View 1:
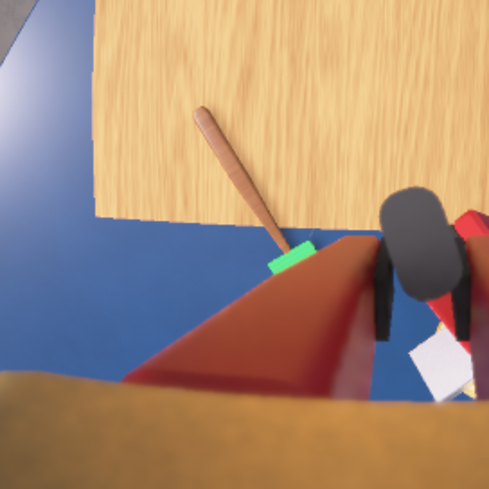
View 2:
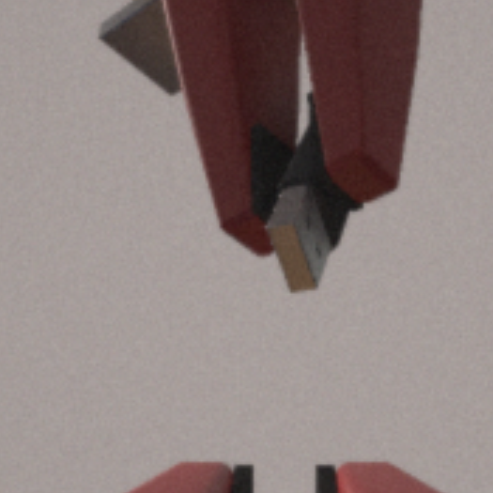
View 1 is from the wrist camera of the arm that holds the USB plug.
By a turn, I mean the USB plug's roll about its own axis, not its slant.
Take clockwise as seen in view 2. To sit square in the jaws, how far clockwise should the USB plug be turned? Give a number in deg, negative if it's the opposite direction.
-18

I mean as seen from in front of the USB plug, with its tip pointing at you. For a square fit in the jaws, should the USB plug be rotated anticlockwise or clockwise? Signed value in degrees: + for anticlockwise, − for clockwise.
18

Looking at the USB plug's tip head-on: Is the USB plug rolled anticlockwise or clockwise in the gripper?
clockwise

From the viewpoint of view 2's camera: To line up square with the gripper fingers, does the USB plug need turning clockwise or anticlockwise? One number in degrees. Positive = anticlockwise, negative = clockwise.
18
